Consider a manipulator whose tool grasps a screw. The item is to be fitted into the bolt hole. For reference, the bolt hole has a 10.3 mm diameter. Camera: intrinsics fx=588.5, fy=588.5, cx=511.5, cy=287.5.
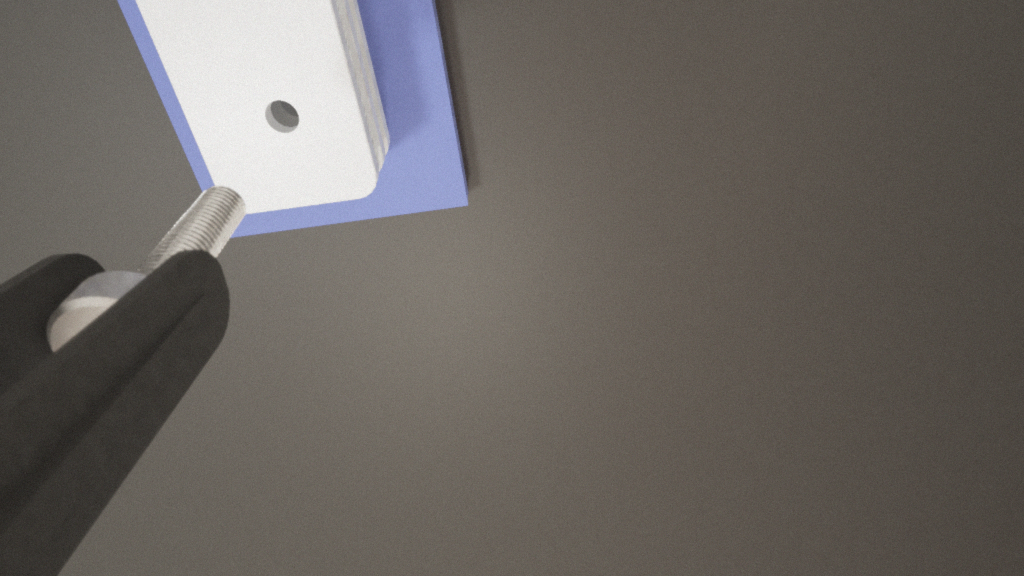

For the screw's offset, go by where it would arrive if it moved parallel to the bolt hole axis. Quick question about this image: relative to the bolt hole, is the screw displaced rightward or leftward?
It's displaced rightward.

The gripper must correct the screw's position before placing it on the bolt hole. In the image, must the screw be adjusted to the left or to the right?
To the left

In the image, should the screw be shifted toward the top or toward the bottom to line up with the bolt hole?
Toward the top

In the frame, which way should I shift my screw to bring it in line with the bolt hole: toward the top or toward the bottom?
top

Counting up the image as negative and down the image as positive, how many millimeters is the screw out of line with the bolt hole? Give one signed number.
+3 mm
